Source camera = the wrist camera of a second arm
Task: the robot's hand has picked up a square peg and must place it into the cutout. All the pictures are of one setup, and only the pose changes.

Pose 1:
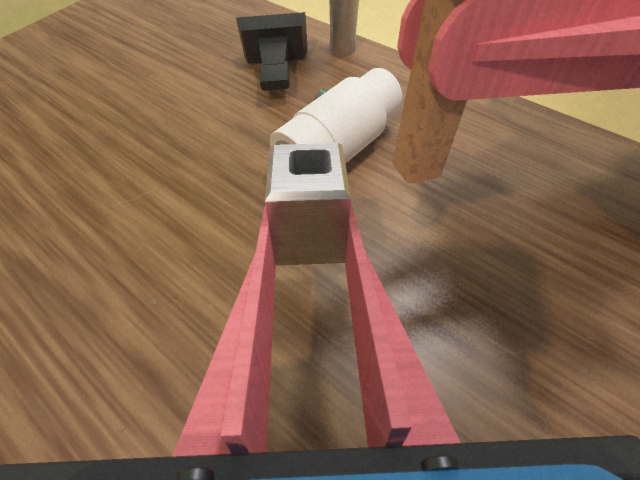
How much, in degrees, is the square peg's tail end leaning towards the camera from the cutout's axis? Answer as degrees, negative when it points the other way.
2
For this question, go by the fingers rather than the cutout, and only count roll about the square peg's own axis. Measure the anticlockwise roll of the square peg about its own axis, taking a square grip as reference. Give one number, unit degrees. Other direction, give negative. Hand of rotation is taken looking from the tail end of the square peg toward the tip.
0
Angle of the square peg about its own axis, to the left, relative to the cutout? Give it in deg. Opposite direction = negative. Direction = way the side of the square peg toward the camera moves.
-15
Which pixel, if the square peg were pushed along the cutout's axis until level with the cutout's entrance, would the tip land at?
(416, 169)
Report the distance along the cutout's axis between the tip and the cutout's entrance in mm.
0 mm

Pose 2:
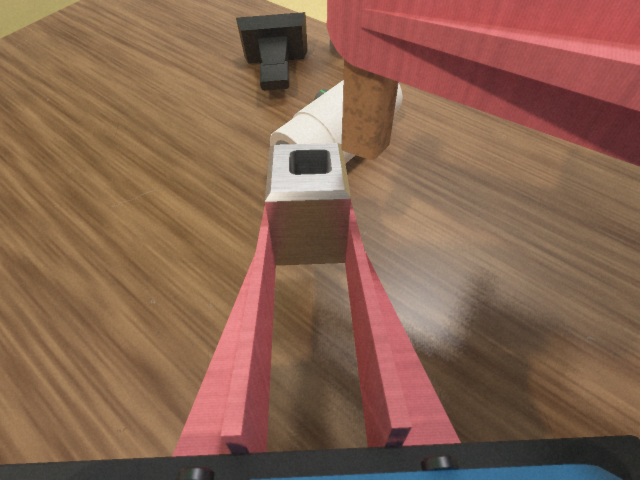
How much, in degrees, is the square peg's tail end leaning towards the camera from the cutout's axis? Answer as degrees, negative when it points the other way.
-1
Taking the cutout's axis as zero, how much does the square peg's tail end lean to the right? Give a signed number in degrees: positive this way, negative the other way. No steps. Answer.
-1
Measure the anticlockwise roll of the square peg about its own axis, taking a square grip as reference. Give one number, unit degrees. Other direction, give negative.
-4
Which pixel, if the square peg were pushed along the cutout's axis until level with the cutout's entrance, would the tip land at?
(363, 161)
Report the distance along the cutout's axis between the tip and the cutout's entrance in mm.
5 mm

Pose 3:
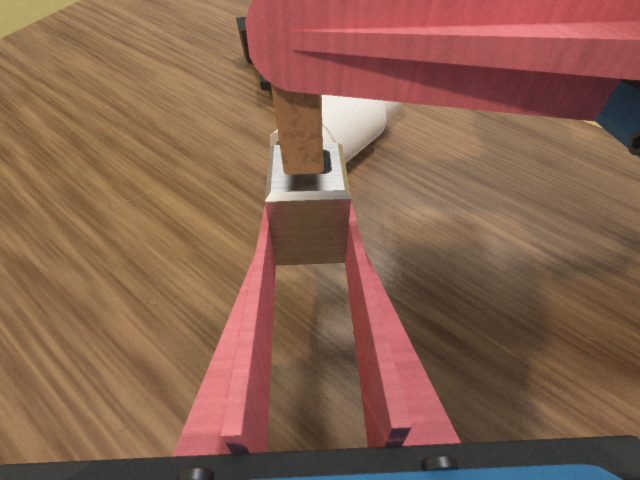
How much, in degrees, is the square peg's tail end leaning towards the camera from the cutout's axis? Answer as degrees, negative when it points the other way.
3
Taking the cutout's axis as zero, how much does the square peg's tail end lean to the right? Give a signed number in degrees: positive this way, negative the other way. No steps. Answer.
-2
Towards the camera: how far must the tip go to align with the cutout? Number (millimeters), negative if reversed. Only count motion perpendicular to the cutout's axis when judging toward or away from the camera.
-5
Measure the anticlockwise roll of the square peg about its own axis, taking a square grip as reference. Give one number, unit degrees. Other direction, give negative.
0
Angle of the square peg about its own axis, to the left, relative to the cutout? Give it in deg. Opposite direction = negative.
1
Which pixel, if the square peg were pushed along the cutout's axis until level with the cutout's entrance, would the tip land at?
(303, 172)
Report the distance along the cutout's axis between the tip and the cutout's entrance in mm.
4 mm

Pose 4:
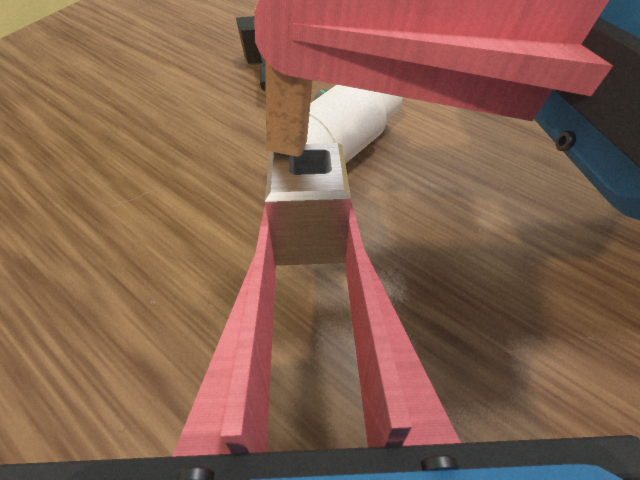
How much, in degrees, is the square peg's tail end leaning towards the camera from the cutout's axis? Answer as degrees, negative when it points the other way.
1
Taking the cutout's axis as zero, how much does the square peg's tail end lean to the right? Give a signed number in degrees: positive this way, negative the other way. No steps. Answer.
6
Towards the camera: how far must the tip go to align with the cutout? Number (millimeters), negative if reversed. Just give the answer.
8
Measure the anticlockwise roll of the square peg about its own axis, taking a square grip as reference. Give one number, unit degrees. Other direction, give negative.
-13
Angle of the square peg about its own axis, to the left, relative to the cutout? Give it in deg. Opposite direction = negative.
13
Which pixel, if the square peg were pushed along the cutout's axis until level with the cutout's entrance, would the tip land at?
(287, 147)
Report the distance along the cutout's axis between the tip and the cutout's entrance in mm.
1 mm

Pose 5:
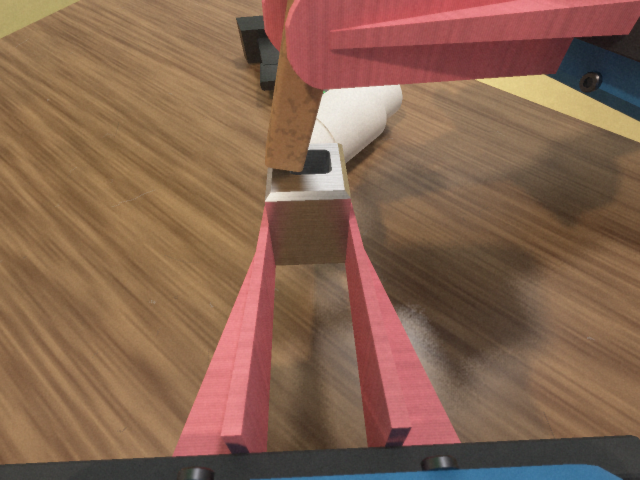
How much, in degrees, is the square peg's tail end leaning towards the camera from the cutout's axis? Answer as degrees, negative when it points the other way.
3
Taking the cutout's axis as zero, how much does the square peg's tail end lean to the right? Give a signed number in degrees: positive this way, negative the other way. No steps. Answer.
14
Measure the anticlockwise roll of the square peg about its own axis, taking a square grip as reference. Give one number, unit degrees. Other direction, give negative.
-16
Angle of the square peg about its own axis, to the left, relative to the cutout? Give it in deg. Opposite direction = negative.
-2
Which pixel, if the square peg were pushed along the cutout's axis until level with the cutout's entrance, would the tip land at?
(284, 162)
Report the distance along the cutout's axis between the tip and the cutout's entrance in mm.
2 mm

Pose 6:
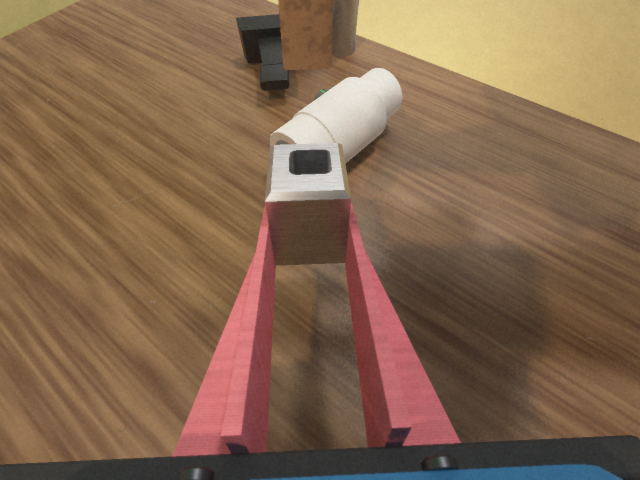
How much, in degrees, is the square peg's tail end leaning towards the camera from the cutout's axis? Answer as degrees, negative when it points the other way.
0
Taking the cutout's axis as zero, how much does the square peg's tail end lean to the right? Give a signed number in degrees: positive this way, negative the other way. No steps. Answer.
0
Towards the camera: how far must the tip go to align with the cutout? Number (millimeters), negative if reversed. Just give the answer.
0
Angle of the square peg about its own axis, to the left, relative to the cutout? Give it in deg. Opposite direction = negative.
0
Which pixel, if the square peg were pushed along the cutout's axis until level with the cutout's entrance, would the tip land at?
(310, 161)
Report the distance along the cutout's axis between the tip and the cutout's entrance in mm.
28 mm
